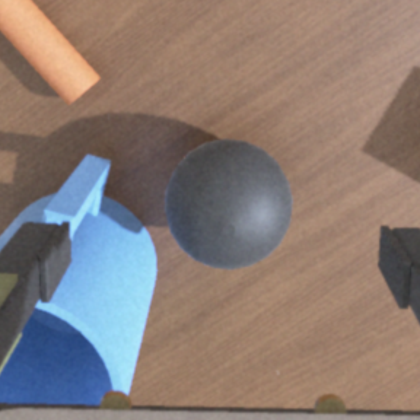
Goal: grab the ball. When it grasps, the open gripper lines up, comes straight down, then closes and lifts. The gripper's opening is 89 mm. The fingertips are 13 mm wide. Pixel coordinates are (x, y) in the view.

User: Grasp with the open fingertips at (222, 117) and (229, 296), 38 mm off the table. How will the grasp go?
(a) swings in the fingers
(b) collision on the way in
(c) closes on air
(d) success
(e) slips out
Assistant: d
